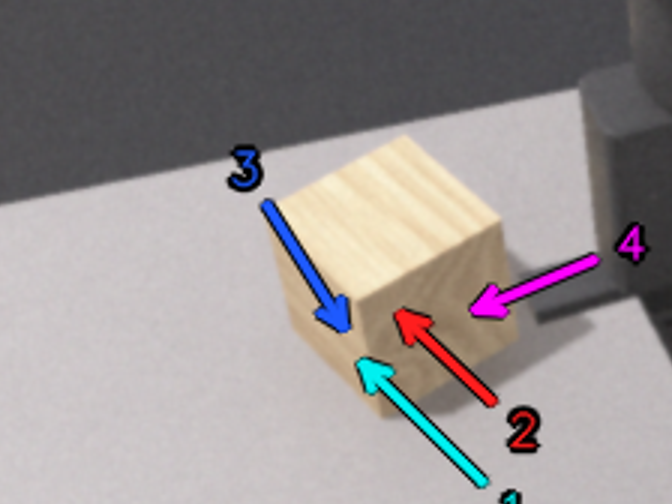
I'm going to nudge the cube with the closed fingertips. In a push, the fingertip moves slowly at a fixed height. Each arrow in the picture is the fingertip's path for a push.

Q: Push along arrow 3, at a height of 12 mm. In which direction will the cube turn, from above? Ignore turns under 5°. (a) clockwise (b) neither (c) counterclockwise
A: c

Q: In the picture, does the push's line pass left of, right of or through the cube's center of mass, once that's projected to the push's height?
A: Left of it

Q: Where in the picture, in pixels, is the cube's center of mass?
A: (393, 275)

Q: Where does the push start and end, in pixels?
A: From (266, 204) to (343, 326)
